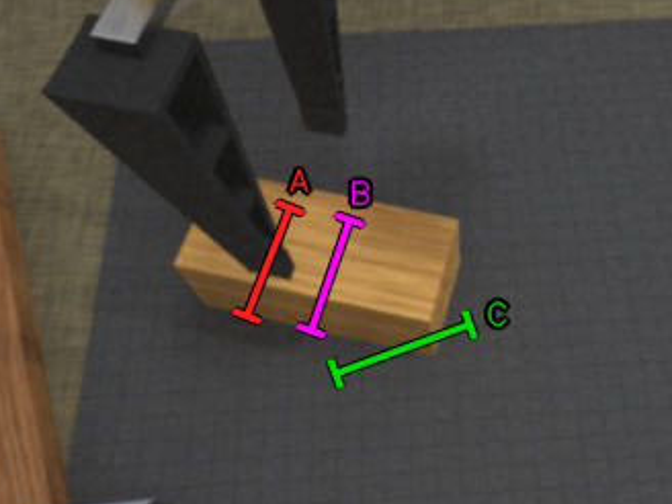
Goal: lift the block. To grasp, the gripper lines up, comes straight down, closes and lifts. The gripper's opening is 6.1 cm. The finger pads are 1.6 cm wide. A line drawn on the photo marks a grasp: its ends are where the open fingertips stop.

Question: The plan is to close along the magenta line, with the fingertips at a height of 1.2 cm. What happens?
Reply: It's held firmly, and lifts cleanly.
